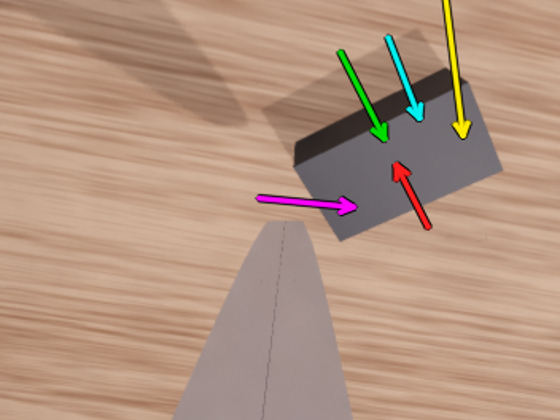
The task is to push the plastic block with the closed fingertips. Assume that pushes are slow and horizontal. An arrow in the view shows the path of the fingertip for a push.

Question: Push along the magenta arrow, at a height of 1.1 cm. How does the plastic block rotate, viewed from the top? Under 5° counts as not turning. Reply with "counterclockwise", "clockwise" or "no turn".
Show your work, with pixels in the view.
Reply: The push goes from [259, 198] to [353, 207].
In the view, it goes mostly right.
The center of mass is at [392, 155].
The push's line passes below the center of mass.
Pushing right, below the center of mass, turns it counterclockwise.
Answer: counterclockwise
